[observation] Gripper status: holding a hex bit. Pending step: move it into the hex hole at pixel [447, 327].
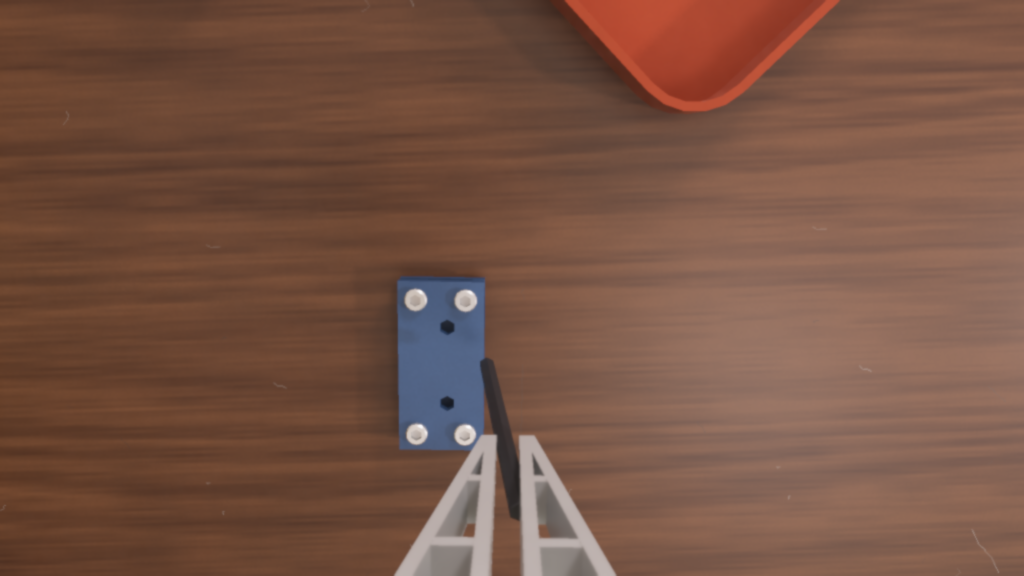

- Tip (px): (486,364)
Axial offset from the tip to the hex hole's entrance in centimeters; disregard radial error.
Unclear from nearly end-on: about 1.00 to 3.40 cm. A side view would help.
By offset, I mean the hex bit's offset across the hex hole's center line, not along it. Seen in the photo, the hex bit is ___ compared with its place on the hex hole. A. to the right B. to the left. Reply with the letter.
A
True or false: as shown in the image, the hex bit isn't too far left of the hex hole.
True
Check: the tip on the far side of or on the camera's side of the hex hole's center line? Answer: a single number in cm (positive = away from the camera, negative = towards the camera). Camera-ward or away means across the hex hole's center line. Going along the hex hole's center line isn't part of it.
0.45
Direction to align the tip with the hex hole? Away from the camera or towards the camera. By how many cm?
0.45 cm towards
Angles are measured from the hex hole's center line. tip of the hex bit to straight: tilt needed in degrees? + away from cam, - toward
+3°
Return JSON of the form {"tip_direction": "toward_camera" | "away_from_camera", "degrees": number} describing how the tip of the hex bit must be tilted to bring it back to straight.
{"tip_direction": "away_from_camera", "degrees": 3}
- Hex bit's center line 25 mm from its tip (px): (494,400)
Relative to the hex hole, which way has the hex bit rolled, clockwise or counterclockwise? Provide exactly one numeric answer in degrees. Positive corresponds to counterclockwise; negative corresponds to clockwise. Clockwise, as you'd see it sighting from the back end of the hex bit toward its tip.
3
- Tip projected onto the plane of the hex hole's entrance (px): (488,351)
